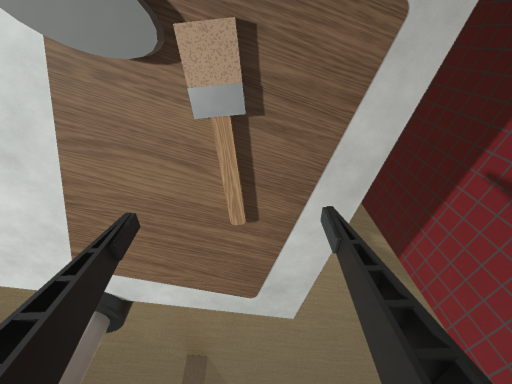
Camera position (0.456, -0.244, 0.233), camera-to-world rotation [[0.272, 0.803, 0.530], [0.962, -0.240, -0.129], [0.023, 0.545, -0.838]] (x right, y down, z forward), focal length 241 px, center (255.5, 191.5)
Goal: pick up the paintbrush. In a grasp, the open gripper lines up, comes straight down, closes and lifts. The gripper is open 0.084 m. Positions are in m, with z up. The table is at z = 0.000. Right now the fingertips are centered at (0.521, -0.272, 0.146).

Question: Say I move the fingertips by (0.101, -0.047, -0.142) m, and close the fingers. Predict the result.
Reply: It's held firmly, and lifts cleanly.

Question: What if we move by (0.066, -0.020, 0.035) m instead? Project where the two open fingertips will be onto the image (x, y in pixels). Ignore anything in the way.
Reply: (146, 374) and (316, 368)

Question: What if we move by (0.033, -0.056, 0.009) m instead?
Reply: (70, 298) and (228, 293)
